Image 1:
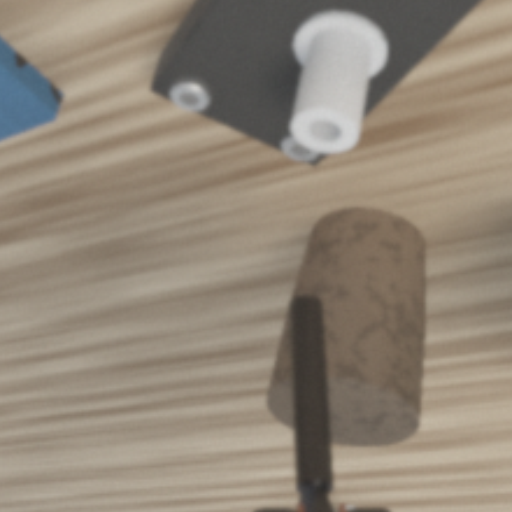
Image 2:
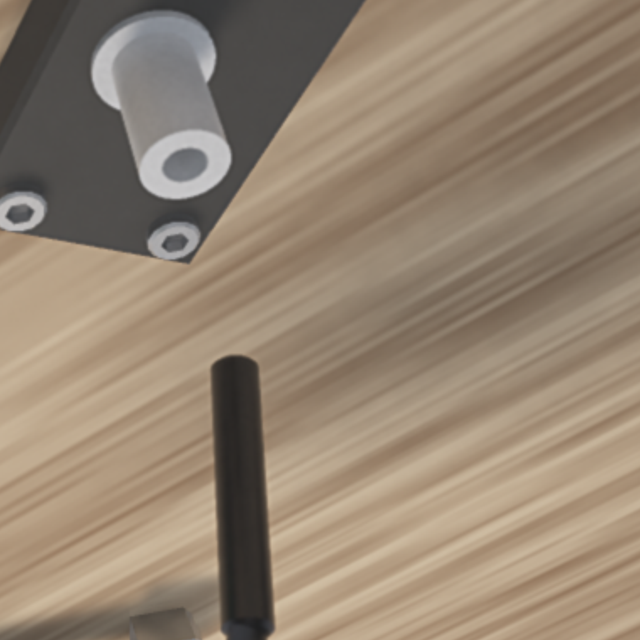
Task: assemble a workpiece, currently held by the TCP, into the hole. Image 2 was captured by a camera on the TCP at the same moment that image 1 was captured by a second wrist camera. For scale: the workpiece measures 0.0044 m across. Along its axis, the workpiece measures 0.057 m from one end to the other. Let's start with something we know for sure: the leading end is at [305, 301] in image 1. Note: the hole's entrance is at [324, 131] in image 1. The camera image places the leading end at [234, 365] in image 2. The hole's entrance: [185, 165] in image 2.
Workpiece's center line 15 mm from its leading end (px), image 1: [310, 407]
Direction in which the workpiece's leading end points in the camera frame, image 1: [0.00, -0.79, 0.61]
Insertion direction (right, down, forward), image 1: [0.19, -0.82, 0.55]
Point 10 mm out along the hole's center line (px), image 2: [207, 236]
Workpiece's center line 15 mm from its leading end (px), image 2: [242, 514]
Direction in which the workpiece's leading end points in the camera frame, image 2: [0.00, -0.79, 0.61]
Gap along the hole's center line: 27 mm
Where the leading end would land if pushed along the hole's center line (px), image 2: [170, 158]
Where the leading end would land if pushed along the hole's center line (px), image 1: [335, 138]
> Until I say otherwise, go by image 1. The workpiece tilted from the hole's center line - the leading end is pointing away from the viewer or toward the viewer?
Away
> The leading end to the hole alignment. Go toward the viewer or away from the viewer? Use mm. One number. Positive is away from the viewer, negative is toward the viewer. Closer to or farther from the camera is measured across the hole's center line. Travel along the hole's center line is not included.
-1
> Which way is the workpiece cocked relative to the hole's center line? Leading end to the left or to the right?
Left
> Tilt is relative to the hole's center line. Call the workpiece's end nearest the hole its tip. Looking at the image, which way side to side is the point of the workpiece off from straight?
Left
